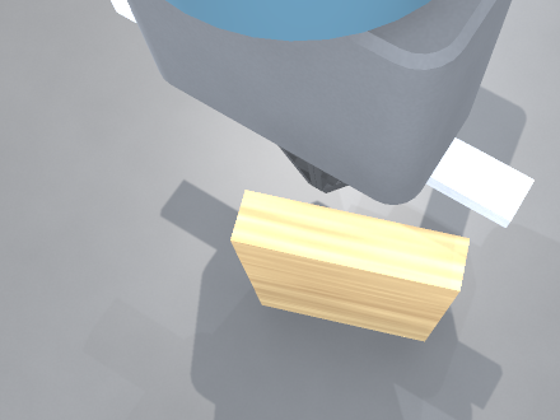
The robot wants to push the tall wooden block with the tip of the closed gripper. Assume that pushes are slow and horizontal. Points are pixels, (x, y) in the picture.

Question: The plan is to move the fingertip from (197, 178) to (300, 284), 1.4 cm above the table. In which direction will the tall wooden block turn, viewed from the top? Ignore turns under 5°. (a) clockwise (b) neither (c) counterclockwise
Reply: c
